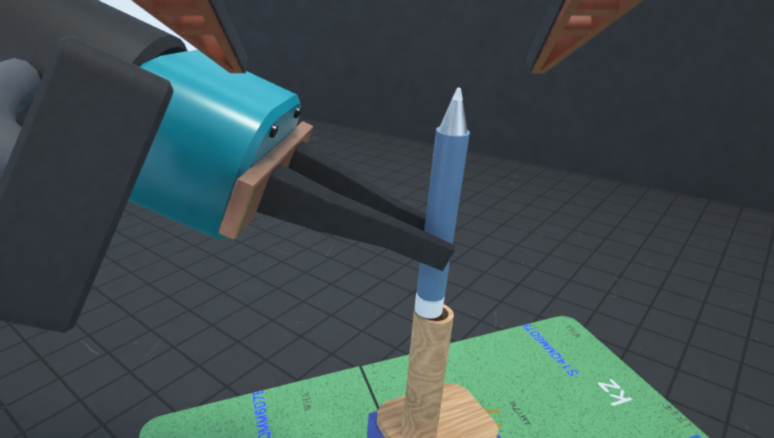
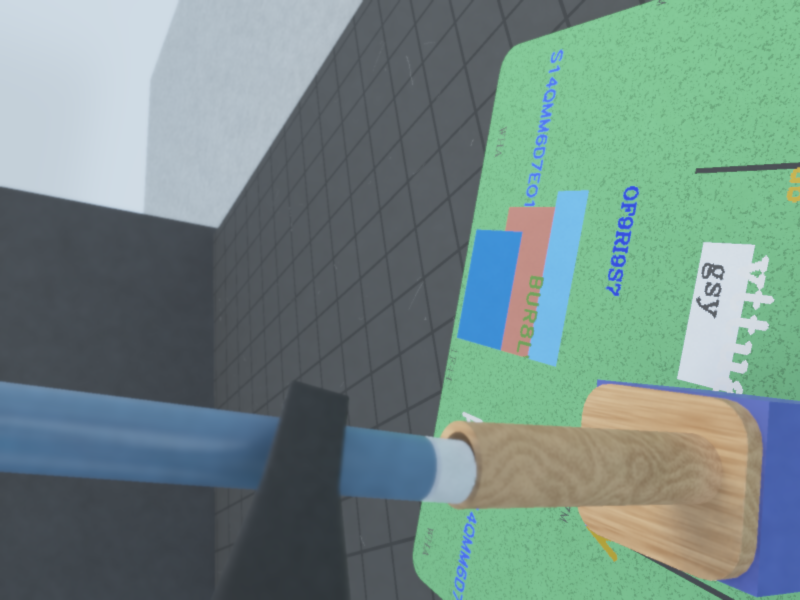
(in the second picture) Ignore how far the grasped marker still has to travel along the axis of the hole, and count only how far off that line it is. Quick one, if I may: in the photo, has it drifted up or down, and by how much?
Down, 1.5 mm

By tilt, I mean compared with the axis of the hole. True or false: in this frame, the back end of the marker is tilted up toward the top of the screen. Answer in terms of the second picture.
True

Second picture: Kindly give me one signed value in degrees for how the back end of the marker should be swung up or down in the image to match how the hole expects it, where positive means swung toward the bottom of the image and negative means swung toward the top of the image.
+4°

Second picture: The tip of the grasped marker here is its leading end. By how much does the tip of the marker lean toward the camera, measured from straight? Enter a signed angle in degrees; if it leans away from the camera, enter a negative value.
-3°

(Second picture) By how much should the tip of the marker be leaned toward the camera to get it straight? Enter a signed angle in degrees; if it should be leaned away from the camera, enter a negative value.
3°

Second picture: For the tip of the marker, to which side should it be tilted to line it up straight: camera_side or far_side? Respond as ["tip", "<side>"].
["tip", "camera_side"]

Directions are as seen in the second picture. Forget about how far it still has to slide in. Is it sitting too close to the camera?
Yes

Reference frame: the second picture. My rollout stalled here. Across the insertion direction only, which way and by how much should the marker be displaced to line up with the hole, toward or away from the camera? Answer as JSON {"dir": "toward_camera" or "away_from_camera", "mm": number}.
{"dir": "away_from_camera", "mm": 2.1}

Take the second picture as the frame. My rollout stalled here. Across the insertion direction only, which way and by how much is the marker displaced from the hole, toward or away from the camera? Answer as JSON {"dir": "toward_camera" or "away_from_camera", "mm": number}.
{"dir": "toward_camera", "mm": 2.1}
